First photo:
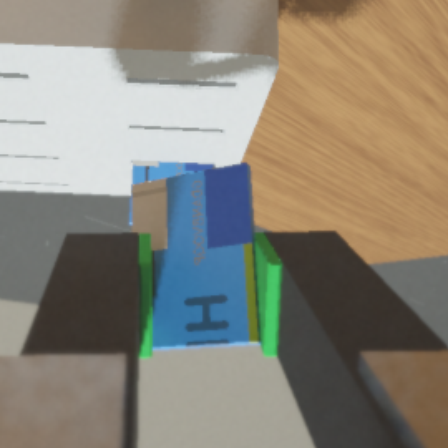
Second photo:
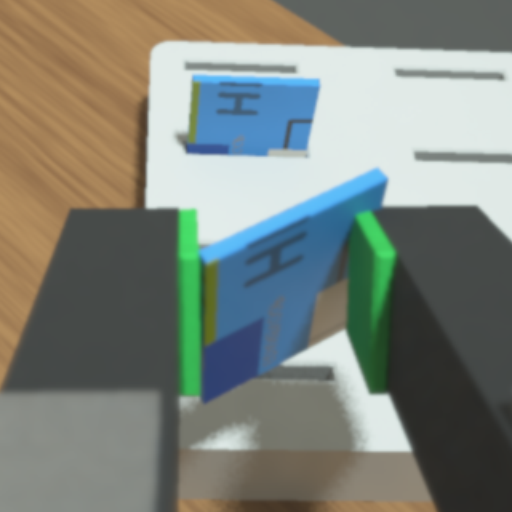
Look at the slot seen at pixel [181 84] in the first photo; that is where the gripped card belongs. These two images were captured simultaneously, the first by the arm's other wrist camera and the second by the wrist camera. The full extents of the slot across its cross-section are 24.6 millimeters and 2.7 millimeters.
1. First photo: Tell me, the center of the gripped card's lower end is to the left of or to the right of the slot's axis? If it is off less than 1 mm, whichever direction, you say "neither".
Right
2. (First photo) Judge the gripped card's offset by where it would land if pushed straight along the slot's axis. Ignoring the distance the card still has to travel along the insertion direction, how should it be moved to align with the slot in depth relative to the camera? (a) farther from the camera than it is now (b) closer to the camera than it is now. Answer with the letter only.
a
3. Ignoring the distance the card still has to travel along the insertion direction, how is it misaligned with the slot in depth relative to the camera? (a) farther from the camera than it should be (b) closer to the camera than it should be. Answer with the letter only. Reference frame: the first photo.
b
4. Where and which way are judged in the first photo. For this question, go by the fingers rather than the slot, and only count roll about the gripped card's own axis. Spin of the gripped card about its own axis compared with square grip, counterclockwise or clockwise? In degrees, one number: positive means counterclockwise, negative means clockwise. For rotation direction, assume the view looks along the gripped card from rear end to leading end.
29
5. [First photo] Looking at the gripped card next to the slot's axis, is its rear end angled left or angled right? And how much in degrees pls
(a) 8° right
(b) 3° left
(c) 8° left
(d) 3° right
d
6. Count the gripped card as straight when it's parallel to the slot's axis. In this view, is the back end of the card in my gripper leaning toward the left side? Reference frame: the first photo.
No
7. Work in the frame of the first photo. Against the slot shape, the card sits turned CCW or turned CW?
CCW
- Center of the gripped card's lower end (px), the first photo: (188,174)
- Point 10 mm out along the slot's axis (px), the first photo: (180,125)
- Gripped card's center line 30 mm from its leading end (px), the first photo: (194,335)
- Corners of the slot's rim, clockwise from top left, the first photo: (126,79), (237,83), (235,89), (126,85)
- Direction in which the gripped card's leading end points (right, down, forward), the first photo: [-0.01, -0.95, 0.31]
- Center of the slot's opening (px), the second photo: (261,370)
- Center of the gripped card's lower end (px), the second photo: (276,358)
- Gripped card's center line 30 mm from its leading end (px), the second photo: (294,223)
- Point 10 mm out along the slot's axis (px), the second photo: (267,338)
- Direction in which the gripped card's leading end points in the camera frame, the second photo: [0.00, 0.66, 0.75]
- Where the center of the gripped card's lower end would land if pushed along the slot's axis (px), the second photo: (256,443)
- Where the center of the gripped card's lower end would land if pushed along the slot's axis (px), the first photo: (192,54)
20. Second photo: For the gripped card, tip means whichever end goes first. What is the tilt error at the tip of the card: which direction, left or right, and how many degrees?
Right, 3°
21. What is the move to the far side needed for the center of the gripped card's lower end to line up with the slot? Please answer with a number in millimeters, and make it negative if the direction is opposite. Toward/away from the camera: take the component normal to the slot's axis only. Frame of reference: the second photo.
13
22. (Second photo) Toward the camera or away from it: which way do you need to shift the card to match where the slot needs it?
Away
